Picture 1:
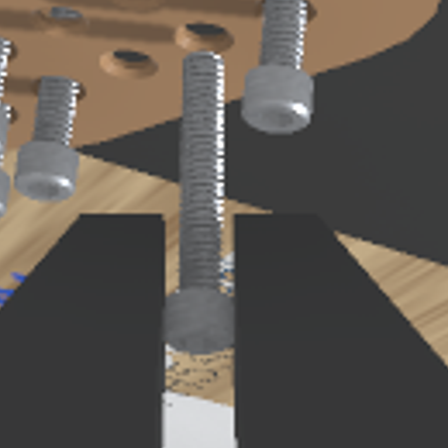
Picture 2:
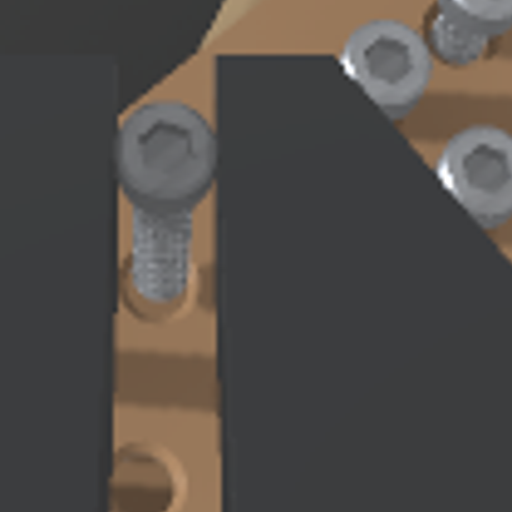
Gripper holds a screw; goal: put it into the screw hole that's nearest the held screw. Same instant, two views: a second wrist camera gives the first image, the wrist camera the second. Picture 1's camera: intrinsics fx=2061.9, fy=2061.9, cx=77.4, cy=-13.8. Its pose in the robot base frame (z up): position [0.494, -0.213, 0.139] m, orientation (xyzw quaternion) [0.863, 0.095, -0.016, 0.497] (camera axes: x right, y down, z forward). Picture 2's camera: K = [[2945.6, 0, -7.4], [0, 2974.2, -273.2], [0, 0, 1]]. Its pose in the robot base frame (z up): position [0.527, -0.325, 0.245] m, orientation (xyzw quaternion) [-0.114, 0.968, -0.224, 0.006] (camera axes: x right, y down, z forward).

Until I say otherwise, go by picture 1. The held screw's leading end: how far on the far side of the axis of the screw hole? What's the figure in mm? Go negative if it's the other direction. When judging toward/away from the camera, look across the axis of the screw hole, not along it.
-0.1

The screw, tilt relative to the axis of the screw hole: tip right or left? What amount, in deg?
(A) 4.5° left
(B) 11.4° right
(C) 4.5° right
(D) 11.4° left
A

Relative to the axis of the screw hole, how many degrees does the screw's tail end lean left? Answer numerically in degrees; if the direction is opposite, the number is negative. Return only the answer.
-4.5

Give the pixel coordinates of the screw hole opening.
(204, 38)

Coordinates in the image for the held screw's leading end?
(203, 59)

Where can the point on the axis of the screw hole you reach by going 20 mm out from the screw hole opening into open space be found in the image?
(184, 229)

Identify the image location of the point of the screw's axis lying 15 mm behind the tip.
(200, 203)

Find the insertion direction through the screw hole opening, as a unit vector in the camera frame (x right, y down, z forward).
[0.12, -0.85, 0.51]

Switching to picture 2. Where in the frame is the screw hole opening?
(158, 283)

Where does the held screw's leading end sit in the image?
(160, 274)

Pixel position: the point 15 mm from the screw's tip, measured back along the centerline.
(163, 212)

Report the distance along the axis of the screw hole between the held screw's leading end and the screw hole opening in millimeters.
2.4 mm

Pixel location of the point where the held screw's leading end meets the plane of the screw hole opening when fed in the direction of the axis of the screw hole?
(157, 283)

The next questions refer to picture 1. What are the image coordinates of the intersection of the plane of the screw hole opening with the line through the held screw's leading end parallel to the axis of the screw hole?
(205, 38)
